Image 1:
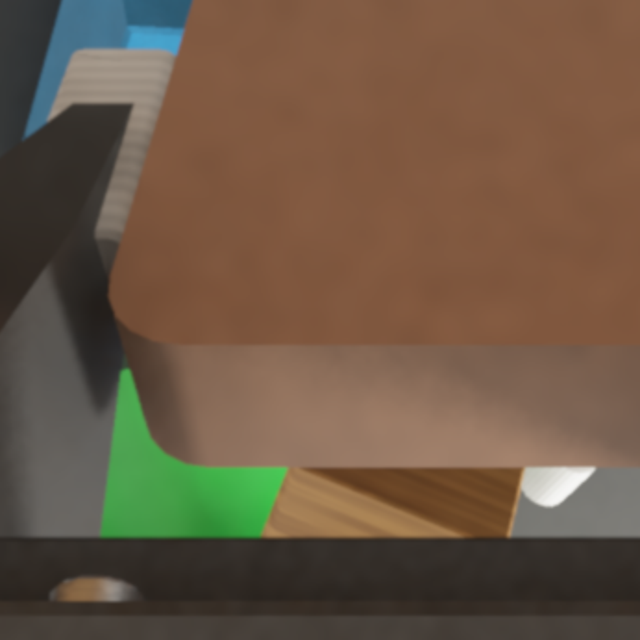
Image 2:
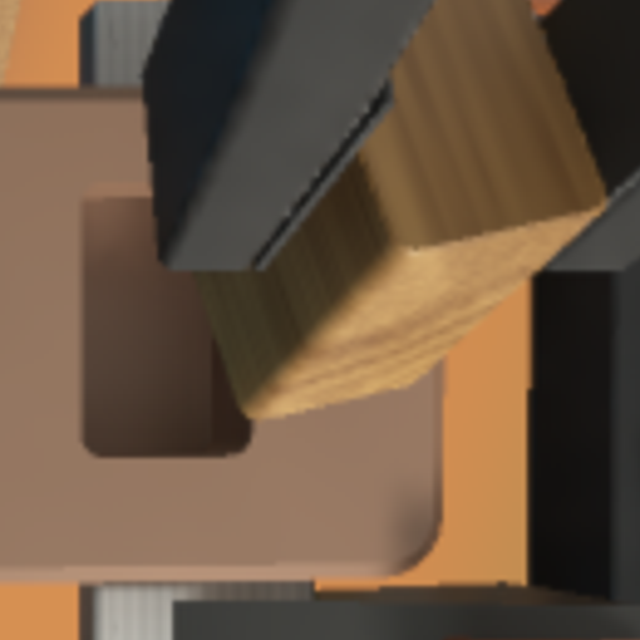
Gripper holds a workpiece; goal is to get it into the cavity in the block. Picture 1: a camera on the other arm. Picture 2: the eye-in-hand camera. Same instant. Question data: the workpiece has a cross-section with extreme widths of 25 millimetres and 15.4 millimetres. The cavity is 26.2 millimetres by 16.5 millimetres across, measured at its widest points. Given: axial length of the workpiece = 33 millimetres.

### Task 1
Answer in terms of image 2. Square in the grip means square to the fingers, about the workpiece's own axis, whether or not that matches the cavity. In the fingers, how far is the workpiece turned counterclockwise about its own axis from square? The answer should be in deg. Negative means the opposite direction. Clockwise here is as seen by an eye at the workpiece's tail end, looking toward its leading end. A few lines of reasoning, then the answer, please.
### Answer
Across its leading end, its midline runs from (233, 119) to (335, 403)
Square in the fingers, that would run from (268, 116) to (299, 407)
So it's rolled about 13° counterclockwise
So: 13
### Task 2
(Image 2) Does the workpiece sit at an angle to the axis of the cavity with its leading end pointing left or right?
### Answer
left
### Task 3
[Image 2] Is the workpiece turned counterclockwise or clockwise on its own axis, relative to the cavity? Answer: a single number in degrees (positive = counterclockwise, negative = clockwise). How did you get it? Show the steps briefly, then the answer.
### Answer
Across its leading end, its midline runs from (233, 119) to (335, 403)
Matched to the cavity, that would run from (268, 116) to (299, 407)
So it's rolled about 13° counterclockwise
So: 13
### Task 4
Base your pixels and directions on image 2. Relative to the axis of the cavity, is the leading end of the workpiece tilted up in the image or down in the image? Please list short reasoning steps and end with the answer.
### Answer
Leading end at (283, 259)
30 mm back along its center line: (427, 81)
If it were straight, that would be at (416, 223)
The difference has a component of 145.0 px up in the image
At about 15.12 px/mm, that's 145.0 / 15.12 = 9.6 mm
Its tail end leans asin(9.6 / 30) = 19° that way, so its leading end points down in the image
So: down
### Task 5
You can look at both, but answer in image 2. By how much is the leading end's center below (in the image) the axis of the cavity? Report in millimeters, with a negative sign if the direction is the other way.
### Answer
-2.9
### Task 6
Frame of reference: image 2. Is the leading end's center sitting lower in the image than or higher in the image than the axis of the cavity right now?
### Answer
higher
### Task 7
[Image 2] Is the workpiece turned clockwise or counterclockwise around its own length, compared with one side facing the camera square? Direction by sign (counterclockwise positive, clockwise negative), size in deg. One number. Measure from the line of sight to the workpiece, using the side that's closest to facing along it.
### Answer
-36
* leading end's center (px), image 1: (416, 452)
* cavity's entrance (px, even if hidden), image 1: (435, 220)
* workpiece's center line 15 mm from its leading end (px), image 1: (379, 526)
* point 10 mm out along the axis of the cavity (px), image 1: (438, 292)
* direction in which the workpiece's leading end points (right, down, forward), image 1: [0.32, -0.75, -0.58]
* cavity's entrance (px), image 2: (166, 319)
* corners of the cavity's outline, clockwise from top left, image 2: (80, 182), (252, 181), (252, 456), (81, 458)
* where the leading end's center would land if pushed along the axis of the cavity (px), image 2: (172, 289)
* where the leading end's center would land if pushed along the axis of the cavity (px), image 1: (404, 224)
